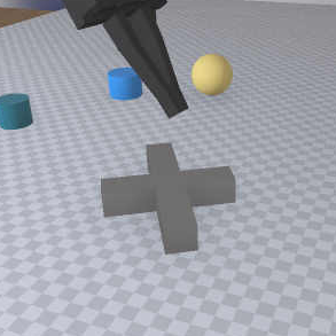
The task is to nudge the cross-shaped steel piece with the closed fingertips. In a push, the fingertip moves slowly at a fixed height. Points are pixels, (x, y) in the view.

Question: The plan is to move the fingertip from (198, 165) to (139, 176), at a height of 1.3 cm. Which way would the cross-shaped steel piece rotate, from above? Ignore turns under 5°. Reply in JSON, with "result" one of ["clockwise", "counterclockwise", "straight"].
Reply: {"result": "counterclockwise"}

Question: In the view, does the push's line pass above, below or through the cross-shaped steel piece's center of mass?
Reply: Above it

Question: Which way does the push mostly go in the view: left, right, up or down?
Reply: left
